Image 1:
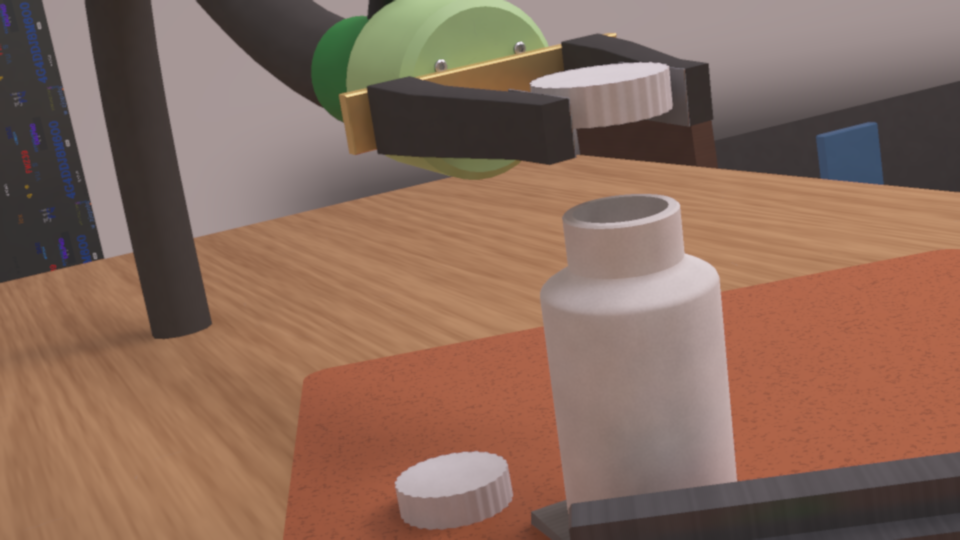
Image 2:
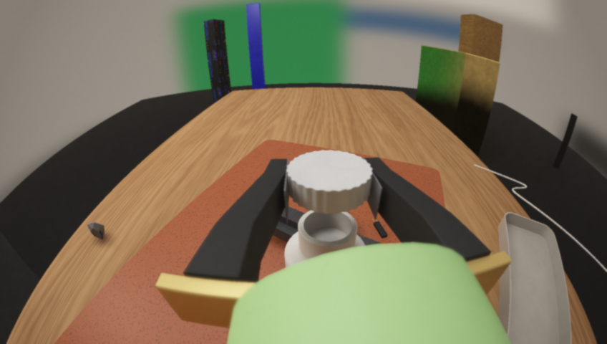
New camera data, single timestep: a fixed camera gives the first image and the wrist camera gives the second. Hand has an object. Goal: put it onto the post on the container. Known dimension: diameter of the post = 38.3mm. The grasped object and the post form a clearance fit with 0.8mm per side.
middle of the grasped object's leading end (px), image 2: (329, 188)
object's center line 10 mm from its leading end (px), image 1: (599, 83)

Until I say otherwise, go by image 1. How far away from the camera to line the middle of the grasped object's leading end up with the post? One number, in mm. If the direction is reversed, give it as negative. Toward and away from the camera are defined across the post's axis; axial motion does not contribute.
-5.2

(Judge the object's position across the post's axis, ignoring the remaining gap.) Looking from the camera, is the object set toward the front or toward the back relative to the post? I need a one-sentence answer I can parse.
It is set toward the back.
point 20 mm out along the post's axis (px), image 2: (329, 198)
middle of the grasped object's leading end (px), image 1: (603, 114)
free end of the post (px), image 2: (327, 224)
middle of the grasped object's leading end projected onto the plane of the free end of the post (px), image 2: (326, 230)

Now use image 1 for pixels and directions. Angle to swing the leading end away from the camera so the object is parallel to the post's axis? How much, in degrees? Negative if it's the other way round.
1.4

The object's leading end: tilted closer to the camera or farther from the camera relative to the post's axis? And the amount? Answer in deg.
closer, 1.4°
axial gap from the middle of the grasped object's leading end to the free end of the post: 30.6 mm
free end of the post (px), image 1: (620, 209)
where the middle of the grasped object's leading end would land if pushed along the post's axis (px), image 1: (613, 205)

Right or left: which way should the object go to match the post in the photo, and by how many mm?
Right, 2.1 mm

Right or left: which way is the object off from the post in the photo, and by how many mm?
Left, 2.1 mm
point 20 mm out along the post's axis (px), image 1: (613, 149)
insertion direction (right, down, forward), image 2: [0.02, 0.88, 0.47]

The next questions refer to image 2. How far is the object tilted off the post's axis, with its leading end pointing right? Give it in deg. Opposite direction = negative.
0.7

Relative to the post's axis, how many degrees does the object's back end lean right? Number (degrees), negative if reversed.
-0.7
